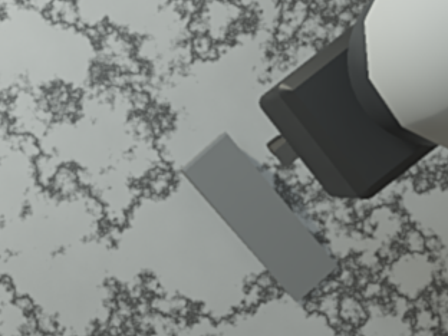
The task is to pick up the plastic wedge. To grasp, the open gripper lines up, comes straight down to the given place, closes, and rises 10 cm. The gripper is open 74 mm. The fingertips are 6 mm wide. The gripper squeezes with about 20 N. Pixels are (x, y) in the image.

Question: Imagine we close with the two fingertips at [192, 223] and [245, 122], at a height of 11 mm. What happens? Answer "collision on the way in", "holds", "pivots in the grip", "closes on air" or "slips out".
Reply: holds
